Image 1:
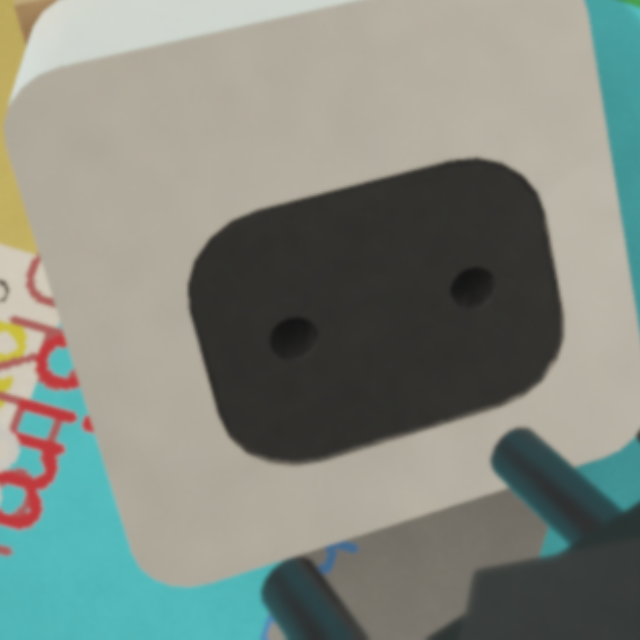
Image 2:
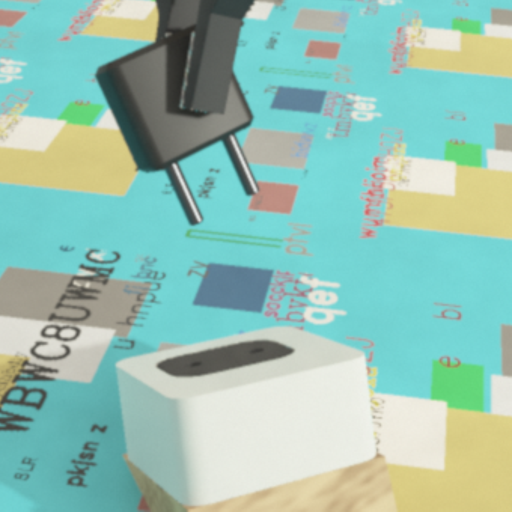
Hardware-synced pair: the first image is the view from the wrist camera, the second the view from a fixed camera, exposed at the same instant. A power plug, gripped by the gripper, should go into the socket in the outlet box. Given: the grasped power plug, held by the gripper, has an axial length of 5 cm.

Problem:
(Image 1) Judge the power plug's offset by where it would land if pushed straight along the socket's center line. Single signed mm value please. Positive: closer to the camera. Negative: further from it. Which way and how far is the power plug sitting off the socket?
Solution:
6
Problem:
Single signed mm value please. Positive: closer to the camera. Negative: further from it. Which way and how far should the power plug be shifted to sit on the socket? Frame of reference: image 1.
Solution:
-6
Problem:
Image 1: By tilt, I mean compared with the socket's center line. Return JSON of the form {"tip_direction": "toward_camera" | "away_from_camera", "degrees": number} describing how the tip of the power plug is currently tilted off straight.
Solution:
{"tip_direction": "toward_camera", "degrees": 4}
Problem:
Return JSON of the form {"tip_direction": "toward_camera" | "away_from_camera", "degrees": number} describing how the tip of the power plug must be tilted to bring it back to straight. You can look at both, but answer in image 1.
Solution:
{"tip_direction": "away_from_camera", "degrees": 4}
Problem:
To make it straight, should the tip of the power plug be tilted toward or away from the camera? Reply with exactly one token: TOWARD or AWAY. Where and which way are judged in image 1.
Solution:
AWAY
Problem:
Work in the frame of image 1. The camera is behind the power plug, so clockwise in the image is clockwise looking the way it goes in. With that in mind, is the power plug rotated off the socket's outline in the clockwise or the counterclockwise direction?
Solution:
It's rotated off in the counterclockwise direction.
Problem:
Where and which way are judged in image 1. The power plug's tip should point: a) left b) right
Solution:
b
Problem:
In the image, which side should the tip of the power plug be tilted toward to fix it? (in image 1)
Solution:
Right
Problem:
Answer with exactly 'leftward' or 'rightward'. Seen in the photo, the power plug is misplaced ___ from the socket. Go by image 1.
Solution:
leftward
